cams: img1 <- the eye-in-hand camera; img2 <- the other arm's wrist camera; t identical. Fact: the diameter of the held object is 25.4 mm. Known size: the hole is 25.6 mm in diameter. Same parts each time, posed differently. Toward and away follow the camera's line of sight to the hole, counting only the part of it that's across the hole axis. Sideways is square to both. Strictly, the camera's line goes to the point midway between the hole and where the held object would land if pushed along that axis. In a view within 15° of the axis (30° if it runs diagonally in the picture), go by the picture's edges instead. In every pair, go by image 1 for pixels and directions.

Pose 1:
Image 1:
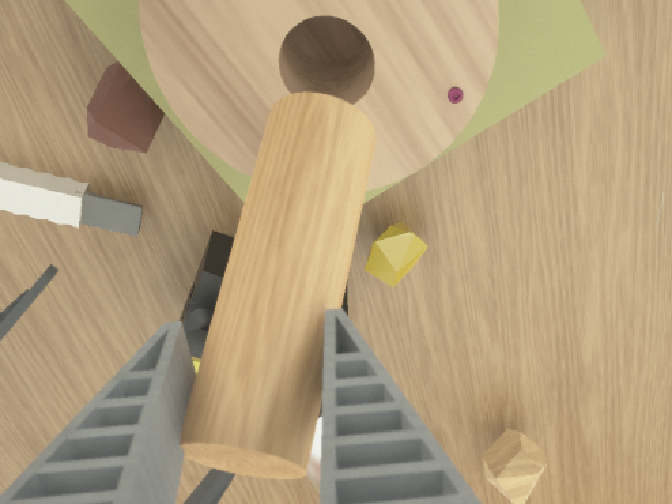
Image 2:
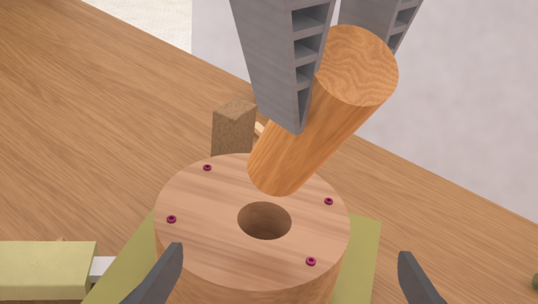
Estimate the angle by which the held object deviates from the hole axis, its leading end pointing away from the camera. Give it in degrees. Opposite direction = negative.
-31
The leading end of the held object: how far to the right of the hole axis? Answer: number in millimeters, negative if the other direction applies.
-0.6
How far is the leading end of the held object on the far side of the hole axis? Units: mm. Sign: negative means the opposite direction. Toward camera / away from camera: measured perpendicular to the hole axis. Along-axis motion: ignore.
3.5

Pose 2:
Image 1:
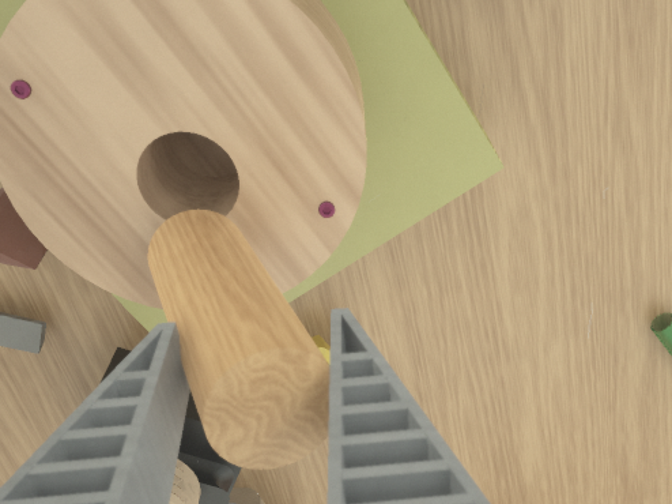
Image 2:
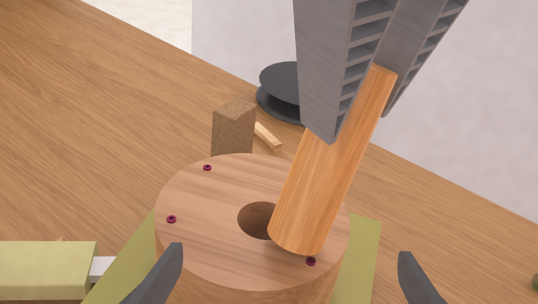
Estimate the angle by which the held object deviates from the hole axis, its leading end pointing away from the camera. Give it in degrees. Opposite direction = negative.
12
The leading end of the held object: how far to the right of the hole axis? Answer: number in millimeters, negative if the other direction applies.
9.7
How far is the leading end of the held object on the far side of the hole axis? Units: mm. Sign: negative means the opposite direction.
16.4

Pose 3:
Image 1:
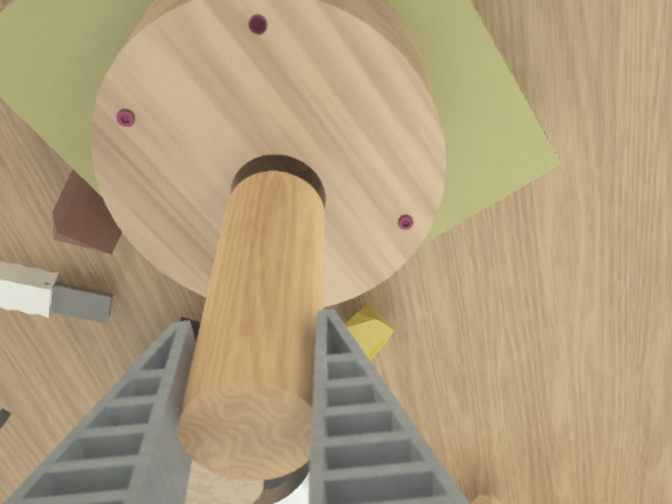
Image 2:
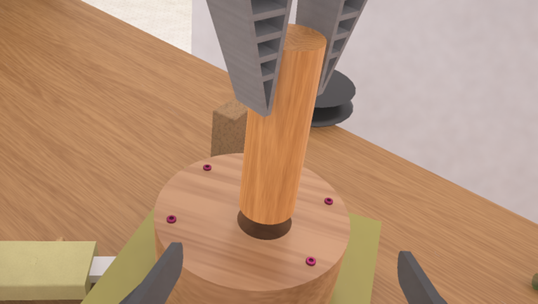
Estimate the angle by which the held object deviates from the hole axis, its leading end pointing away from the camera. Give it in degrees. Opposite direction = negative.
0
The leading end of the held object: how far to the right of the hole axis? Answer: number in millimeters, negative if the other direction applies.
0.0
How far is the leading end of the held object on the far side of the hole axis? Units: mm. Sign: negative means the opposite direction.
0.0

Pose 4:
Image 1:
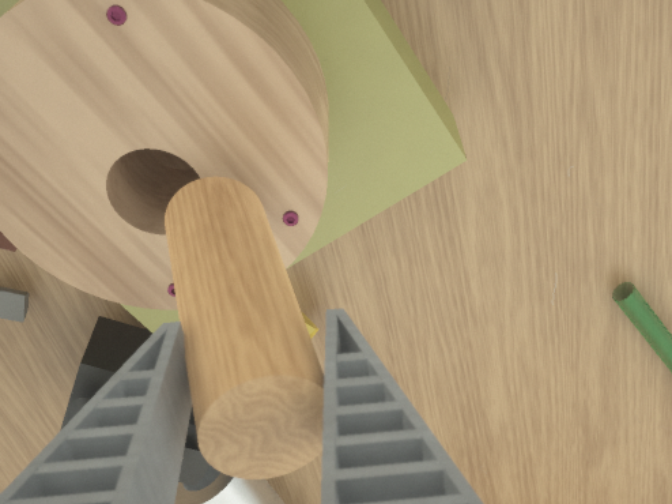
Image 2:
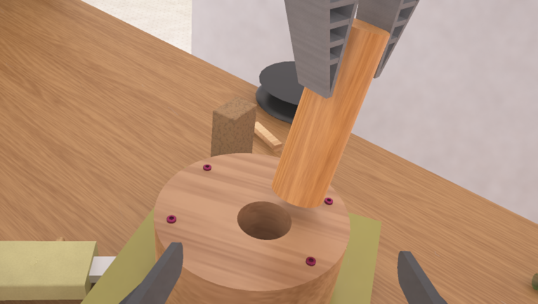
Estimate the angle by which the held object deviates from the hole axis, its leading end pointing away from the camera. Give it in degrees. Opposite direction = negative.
6
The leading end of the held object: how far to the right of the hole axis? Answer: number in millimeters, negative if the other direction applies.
16.2
